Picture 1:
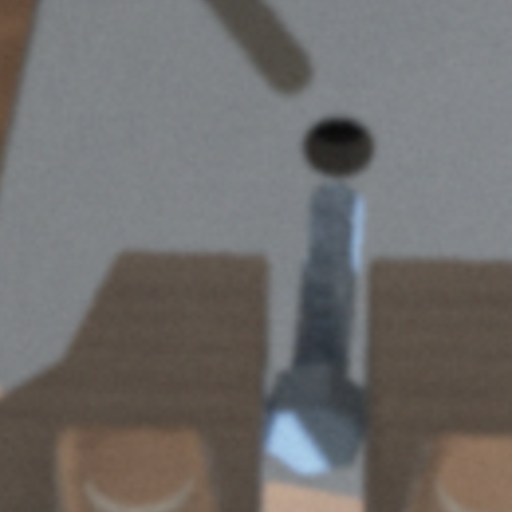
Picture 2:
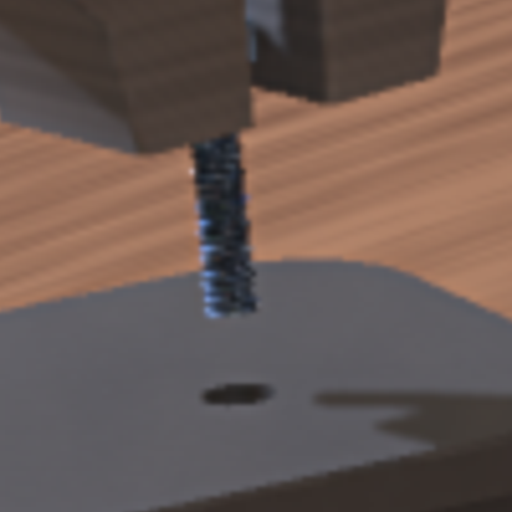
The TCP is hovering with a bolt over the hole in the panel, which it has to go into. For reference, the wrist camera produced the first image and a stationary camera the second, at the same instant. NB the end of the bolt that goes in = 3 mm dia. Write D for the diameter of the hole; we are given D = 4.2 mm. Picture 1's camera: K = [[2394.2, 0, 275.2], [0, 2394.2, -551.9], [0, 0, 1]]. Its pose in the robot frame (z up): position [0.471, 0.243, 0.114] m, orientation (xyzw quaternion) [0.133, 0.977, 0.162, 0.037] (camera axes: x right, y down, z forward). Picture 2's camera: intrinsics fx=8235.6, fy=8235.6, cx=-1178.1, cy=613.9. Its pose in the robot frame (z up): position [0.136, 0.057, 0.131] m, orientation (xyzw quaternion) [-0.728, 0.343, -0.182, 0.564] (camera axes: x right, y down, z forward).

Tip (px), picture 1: x=336, y=201
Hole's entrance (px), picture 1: x=338, y=147
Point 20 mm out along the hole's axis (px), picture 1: x=336, y=390
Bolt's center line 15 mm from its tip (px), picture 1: x=315, y=417
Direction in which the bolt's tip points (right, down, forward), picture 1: [0.09, -0.44, 0.89]
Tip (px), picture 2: x=232, y=312
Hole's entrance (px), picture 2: x=239, y=394
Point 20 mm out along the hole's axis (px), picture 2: x=213, y=46
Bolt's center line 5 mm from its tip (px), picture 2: x=223, y=223
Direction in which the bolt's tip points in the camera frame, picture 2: [0.13, 0.98, 0.16]
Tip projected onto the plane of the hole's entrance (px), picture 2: x=238, y=393
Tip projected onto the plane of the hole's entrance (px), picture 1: x=336, y=150
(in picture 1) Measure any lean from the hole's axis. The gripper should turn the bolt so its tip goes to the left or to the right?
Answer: So the tip goes to the left.
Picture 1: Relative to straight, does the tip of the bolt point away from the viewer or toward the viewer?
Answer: toward
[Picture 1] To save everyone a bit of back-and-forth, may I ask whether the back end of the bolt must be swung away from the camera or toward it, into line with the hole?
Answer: Toward
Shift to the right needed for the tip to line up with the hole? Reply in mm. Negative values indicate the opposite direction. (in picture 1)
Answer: 0
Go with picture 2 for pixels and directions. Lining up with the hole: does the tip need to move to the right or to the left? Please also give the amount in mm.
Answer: 0 mm
